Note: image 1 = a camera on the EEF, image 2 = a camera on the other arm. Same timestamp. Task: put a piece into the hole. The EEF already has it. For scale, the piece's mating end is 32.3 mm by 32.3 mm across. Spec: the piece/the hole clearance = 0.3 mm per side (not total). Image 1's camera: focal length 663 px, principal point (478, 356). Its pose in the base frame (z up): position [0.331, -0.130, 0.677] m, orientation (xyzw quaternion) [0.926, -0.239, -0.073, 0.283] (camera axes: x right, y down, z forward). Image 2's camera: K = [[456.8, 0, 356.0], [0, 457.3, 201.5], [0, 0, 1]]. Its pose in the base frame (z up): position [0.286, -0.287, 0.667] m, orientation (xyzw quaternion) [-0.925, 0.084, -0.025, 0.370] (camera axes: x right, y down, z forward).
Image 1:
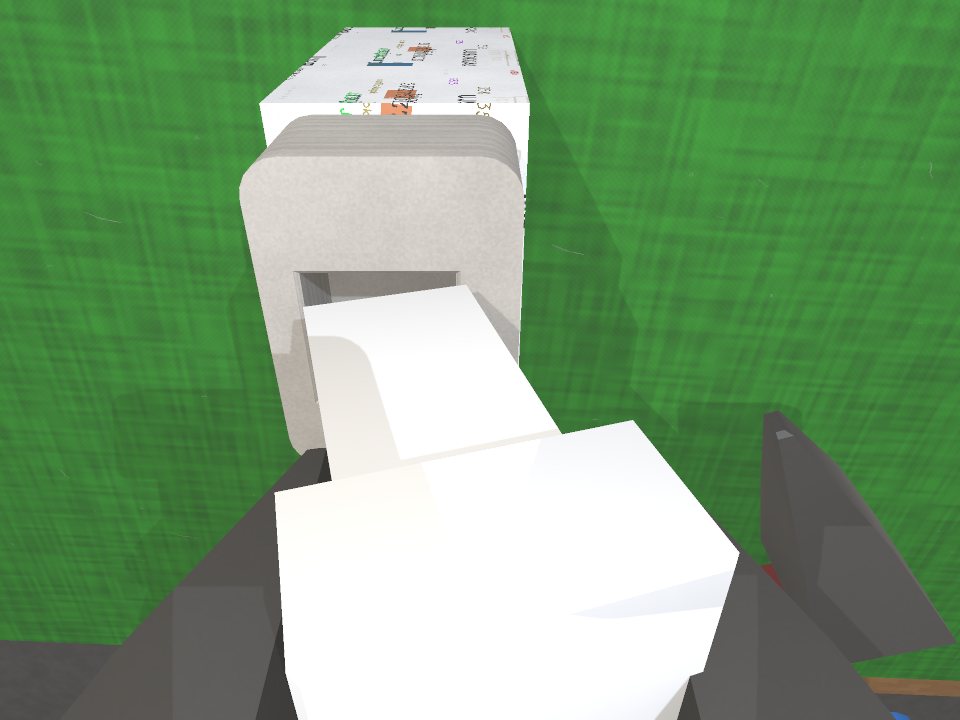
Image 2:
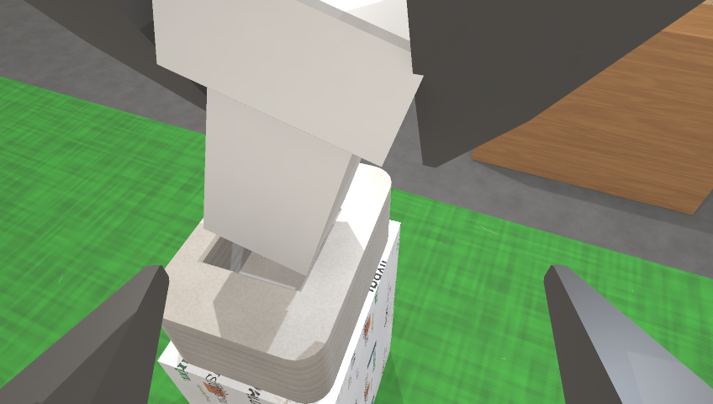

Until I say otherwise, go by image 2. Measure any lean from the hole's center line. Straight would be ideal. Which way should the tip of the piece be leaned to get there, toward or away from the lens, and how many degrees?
Toward the lens, 9°
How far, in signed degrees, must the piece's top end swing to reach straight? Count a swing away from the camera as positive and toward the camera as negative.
+9°
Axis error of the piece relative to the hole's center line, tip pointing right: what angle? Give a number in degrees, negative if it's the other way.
-14
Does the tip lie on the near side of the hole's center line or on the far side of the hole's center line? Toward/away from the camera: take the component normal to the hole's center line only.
near side
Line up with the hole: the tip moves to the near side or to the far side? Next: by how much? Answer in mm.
far side, 1.1 mm
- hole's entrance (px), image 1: (383, 341)
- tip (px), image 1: (392, 364)
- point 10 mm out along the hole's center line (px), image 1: (377, 367)
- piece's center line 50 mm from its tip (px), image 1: (455, 541)
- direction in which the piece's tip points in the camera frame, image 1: [-0.29, -0.52, 0.81]
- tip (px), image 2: (279, 212)
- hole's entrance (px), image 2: (272, 234)
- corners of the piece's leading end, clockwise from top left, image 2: (256, 158), (344, 199), (306, 276), (203, 228)
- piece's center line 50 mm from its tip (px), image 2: (310, 82)
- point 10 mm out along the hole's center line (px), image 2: (268, 213)
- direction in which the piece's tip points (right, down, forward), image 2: [-0.27, 0.61, 0.75]
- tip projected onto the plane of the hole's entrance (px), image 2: (283, 234)
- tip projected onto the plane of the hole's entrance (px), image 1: (397, 337)
